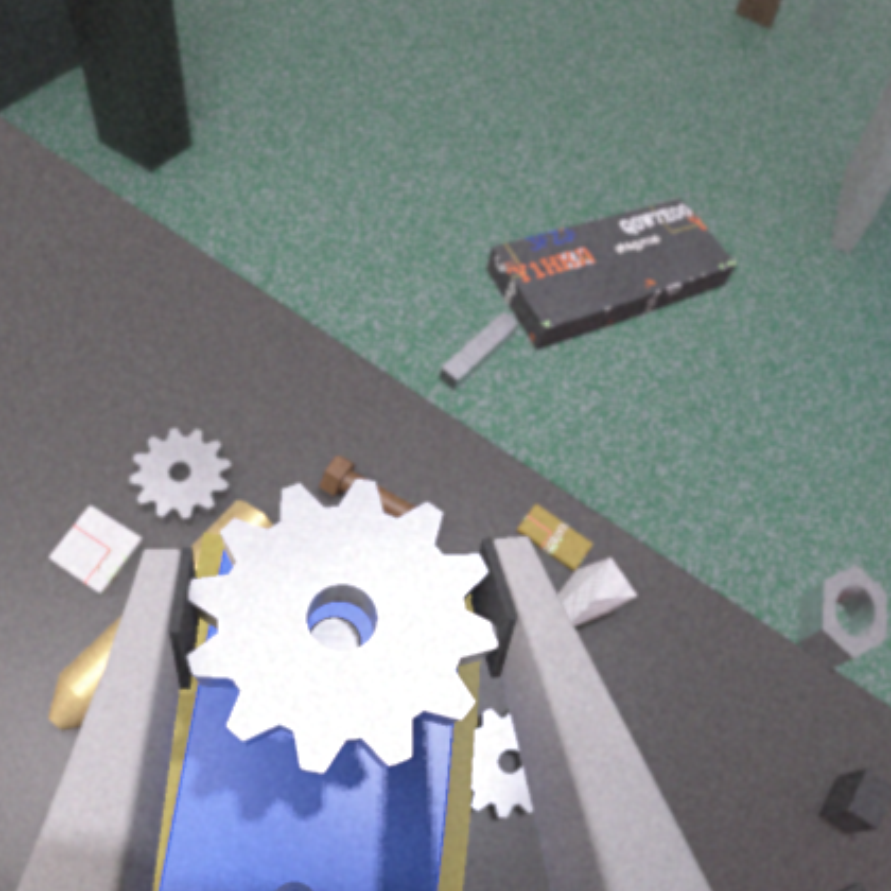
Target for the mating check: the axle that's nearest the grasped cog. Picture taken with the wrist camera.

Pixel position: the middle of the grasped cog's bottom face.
[338, 633]
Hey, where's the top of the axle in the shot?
[334, 641]
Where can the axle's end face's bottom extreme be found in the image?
[335, 664]
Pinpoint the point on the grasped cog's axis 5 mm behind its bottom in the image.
[340, 625]
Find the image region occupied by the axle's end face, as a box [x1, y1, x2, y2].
[309, 618, 358, 664]
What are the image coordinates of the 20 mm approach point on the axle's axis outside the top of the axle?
[341, 606]
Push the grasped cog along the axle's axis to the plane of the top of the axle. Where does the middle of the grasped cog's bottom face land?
[337, 638]
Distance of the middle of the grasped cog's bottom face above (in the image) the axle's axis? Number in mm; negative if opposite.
0.4
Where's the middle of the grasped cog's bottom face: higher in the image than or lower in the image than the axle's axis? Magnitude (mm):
higher, 0.4 mm
